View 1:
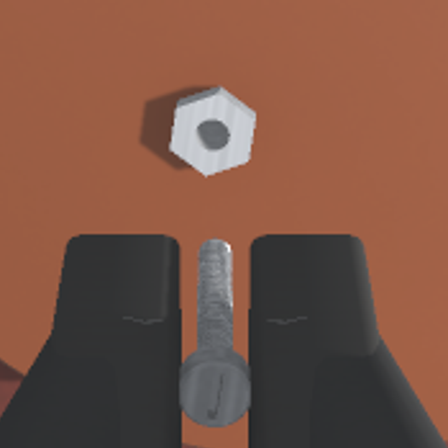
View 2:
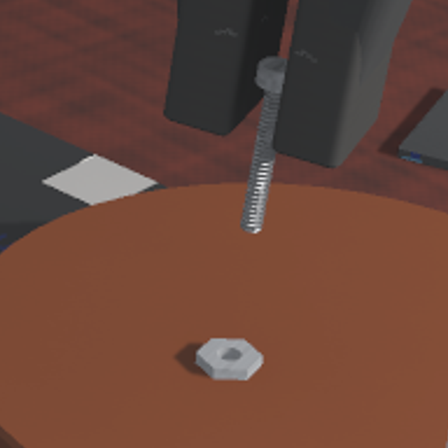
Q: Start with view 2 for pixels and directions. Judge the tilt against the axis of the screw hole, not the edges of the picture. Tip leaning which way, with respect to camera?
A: Toward the camera.
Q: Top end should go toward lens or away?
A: toward
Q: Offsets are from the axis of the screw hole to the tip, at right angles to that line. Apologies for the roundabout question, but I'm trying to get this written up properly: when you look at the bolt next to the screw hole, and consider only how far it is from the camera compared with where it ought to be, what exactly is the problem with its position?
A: It's too close to the camera
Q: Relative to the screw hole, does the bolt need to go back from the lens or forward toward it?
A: Back from the lens, 1.5 mm.
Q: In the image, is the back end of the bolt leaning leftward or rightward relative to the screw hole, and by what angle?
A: Rightward, 4°
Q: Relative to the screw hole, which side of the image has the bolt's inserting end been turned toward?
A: Left
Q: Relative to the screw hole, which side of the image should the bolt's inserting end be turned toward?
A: Right
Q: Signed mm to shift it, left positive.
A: 1.2 mm
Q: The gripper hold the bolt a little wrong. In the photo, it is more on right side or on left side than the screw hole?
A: Right side
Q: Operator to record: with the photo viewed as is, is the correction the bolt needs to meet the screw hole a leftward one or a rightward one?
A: Leftward
